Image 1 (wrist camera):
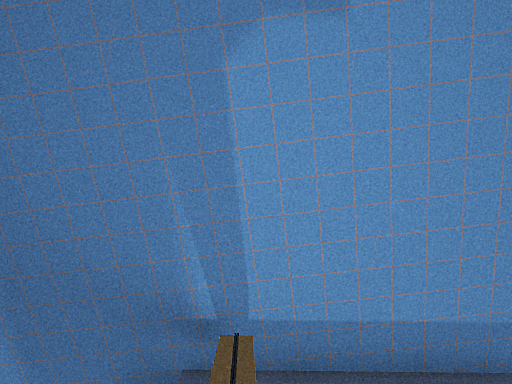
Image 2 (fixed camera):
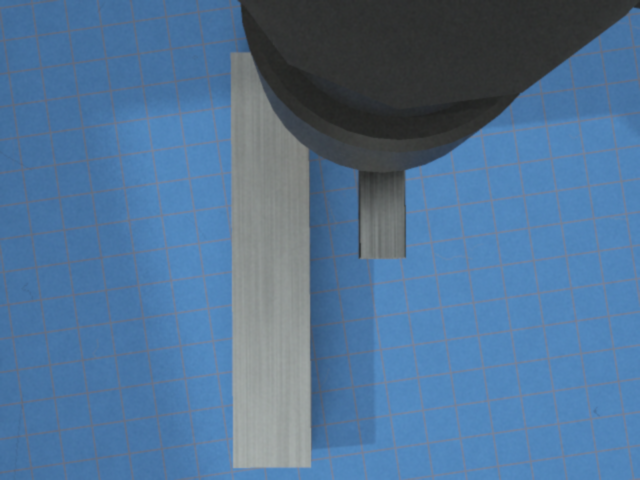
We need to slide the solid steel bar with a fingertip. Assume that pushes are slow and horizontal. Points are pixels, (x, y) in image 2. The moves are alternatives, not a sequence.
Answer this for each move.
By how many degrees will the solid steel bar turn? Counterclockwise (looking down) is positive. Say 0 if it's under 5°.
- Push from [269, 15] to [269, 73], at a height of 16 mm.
0
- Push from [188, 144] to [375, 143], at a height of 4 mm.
-39
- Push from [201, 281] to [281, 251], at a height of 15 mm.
0
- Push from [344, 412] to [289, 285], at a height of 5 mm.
-10
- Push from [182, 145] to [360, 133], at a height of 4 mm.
-35
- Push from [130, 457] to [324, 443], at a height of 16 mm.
23
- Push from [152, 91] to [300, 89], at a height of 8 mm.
-19
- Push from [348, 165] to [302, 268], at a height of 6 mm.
0
